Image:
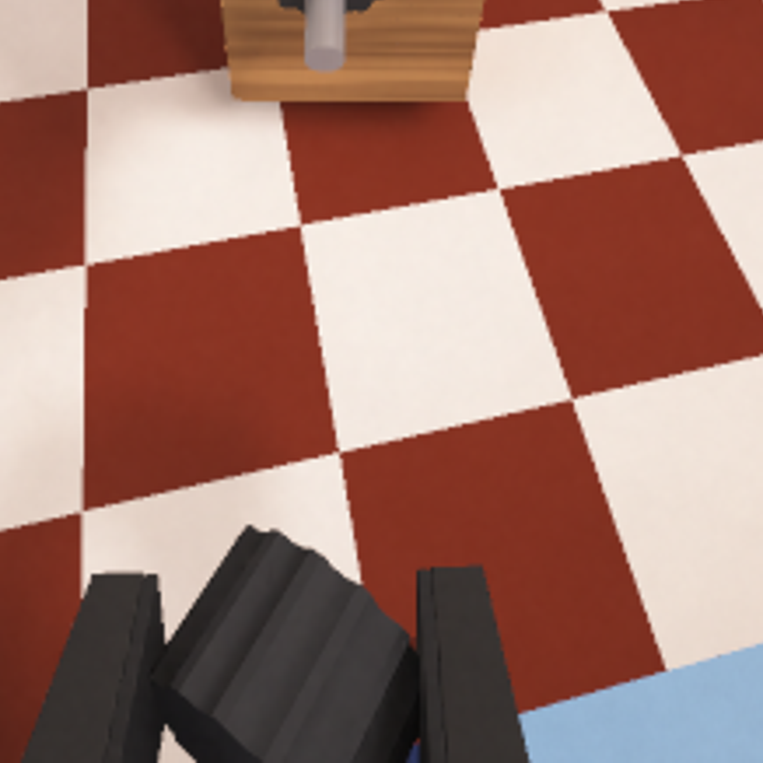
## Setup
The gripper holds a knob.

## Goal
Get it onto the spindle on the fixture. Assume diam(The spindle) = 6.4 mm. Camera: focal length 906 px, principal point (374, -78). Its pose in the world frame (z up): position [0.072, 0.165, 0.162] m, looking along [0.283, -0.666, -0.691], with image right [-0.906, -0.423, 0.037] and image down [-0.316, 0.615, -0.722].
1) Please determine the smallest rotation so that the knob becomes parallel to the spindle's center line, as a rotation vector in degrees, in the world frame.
[-8, -4, 33]

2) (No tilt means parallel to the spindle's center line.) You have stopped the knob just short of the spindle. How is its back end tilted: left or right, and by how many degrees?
Left, 33°

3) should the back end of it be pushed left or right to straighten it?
right

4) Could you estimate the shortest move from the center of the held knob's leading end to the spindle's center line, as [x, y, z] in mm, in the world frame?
[2.1, 1.0, 1.4]

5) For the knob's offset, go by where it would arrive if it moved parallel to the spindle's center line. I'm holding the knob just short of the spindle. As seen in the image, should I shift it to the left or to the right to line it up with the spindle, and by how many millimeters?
To the left, 2.3 mm

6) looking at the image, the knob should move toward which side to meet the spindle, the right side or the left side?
the left side

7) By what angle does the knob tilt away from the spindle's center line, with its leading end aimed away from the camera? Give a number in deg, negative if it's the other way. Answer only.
9

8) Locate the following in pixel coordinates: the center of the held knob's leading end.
(332, 613)

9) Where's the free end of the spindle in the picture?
(324, 59)

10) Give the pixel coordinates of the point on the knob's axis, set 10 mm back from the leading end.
(272, 722)

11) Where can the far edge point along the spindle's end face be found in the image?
(324, 72)

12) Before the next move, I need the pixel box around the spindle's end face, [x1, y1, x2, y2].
[304, 46, 344, 71]

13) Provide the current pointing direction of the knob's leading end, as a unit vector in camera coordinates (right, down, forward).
[0.52, -0.46, 0.72]

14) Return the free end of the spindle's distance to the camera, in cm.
14.2 cm

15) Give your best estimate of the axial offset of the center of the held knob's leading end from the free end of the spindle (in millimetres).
68.9 mm

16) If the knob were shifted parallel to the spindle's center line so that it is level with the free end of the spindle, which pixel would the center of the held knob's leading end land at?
(339, 65)

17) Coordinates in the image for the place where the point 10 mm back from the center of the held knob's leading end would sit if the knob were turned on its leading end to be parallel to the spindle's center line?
(330, 747)
